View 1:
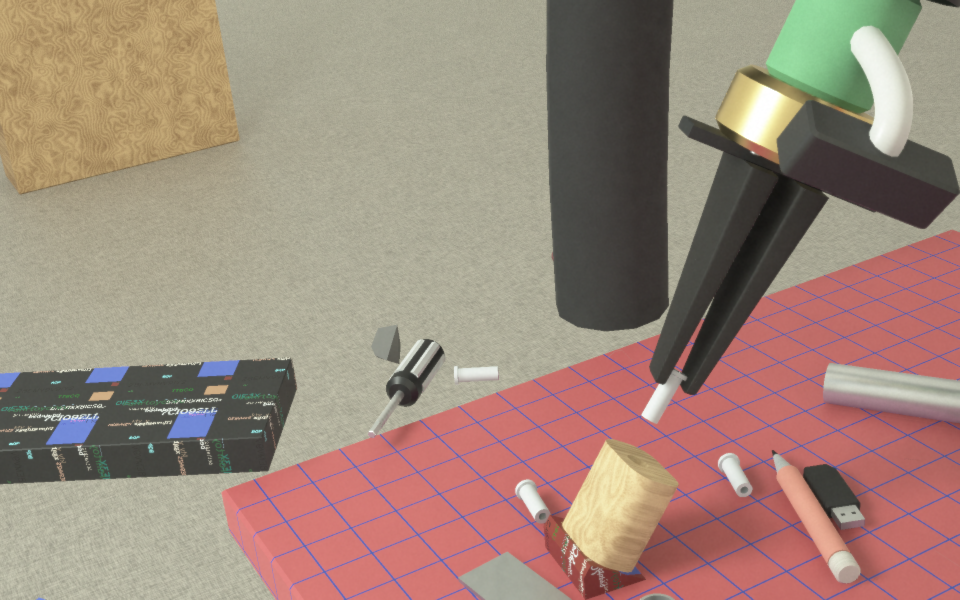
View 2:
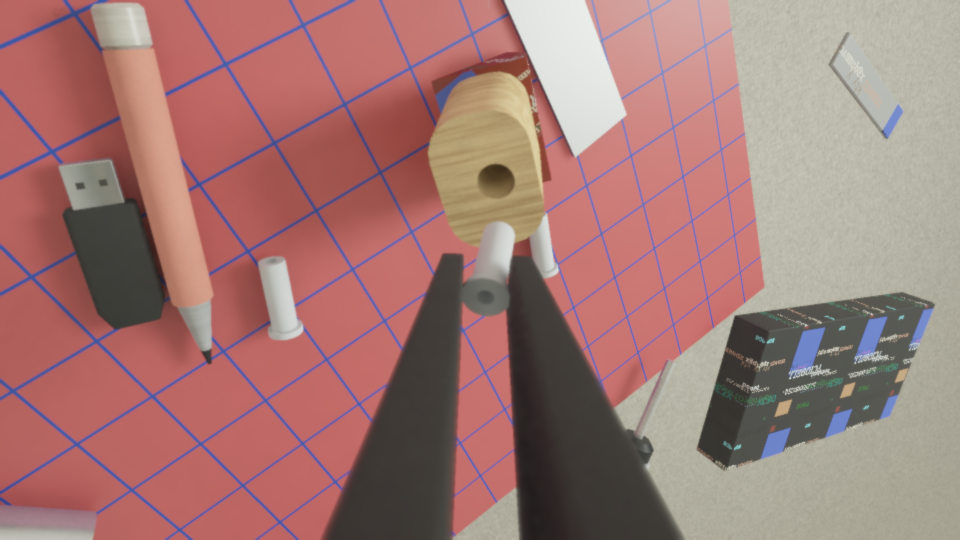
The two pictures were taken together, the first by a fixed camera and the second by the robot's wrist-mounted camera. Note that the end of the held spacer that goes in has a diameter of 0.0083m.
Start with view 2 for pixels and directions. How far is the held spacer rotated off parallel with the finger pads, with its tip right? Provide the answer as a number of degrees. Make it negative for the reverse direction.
8
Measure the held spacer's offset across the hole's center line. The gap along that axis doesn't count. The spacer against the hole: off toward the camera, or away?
away
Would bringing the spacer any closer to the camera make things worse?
No
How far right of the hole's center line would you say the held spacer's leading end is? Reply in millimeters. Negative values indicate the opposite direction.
1.9
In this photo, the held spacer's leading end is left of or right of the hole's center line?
Right
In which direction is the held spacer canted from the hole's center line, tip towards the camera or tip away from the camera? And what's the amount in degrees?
6° towards
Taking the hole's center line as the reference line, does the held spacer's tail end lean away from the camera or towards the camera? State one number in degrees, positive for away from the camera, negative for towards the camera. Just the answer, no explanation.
6
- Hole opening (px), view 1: (637, 461)
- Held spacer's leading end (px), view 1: (649, 419)
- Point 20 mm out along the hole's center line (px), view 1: (657, 423)
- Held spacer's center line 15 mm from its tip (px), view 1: (665, 391)
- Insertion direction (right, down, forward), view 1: [-0.43, 0.88, 0.20]
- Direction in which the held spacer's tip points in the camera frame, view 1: [-0.49, 0.87, 0.09]
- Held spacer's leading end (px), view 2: (498, 235)
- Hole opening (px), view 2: (495, 181)
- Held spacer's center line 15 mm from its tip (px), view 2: (491, 269)
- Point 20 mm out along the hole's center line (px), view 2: (493, 212)
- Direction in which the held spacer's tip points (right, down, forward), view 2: [0.15, -0.60, 0.79]
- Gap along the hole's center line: 18.5 mm
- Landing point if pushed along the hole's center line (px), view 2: (500, 205)
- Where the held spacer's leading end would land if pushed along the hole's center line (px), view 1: (631, 453)
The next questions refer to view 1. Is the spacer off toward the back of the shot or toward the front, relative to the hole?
Toward the back
